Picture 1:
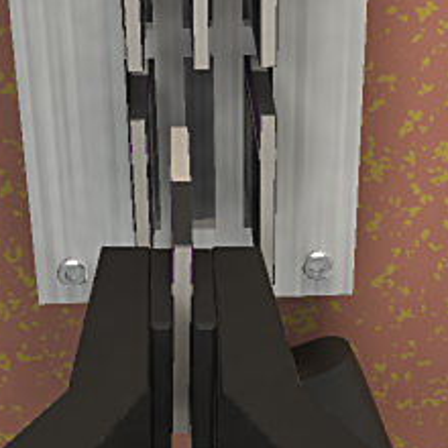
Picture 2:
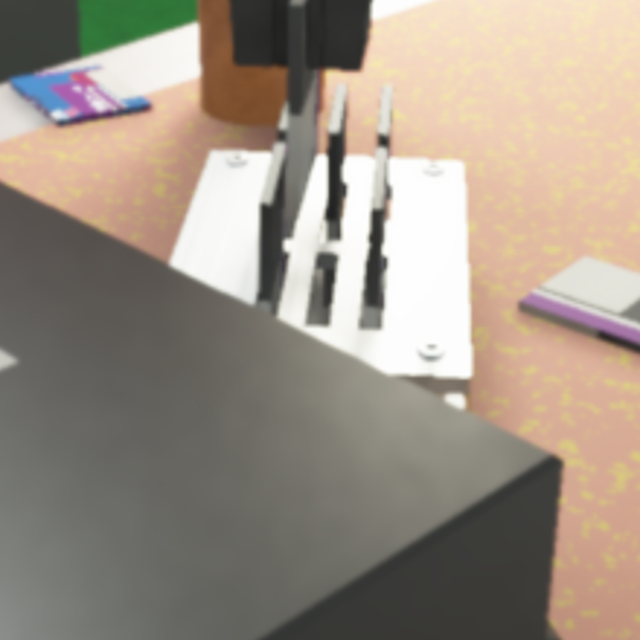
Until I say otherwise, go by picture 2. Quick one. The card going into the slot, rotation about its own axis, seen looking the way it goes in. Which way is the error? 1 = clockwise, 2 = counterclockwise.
1
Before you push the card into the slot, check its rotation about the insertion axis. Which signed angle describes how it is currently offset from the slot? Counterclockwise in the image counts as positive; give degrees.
-2°
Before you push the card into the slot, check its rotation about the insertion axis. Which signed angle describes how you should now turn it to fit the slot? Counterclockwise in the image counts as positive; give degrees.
+2°
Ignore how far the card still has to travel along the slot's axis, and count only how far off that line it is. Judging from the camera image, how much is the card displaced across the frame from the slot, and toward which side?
3.5 mm toward the left
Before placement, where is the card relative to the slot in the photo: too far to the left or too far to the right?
It's too far to the left.
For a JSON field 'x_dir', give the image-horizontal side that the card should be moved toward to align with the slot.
right
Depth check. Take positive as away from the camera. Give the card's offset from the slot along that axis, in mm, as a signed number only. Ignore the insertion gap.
-1.6
